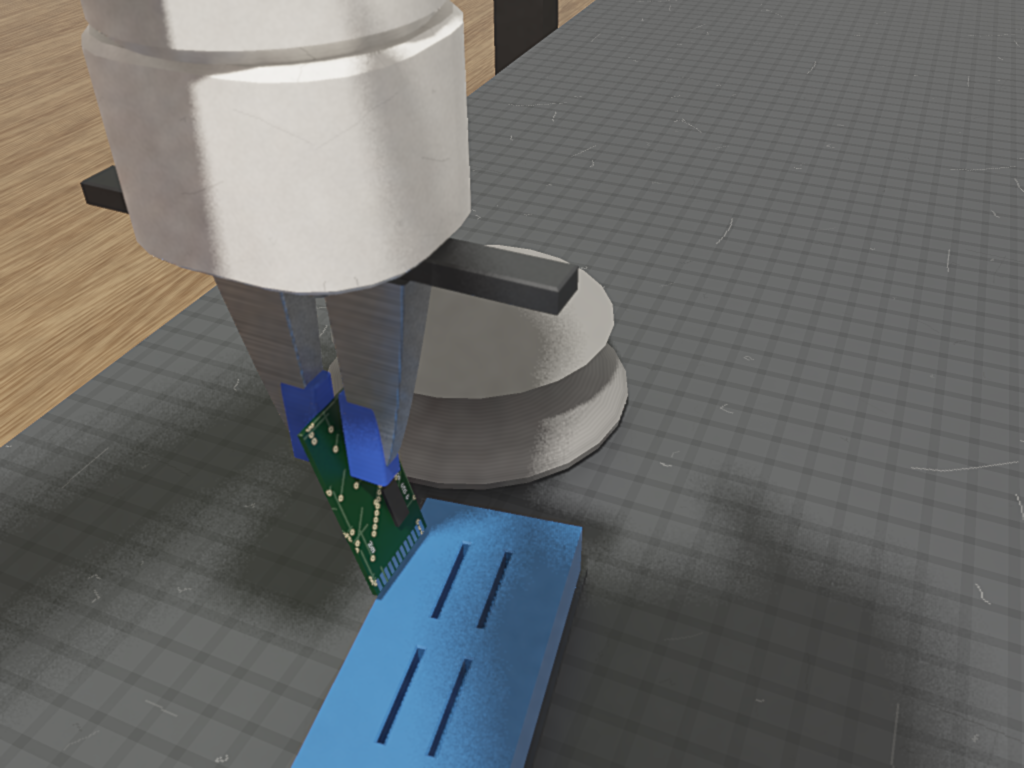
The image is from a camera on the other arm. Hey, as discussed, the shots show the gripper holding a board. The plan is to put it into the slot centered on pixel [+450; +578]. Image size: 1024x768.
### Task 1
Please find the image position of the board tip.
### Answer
(401, 559)
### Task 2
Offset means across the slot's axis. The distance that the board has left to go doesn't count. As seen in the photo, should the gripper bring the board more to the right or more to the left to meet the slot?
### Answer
It should bring it more to the right.
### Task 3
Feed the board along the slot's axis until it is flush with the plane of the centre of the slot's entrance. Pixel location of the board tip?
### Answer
(402, 568)
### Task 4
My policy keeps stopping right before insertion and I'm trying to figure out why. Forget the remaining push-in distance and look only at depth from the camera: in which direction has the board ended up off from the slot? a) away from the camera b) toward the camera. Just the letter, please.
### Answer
a
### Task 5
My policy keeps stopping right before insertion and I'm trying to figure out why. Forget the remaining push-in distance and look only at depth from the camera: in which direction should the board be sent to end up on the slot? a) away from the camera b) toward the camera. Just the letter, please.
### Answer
b
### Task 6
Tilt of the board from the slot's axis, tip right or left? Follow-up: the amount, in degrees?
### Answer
right, 14°
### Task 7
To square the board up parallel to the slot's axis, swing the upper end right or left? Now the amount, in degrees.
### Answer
right, 14°
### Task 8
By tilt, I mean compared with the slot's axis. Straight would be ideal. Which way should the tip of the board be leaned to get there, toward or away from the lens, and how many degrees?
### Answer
Away from the lens, 7°
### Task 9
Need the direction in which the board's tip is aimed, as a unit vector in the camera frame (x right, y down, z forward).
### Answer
[0.26, 0.83, 0.50]
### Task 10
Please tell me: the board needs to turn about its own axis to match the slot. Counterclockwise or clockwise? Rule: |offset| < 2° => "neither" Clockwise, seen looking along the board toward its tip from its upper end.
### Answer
counterclockwise
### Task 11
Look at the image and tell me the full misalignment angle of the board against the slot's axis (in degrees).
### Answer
15°
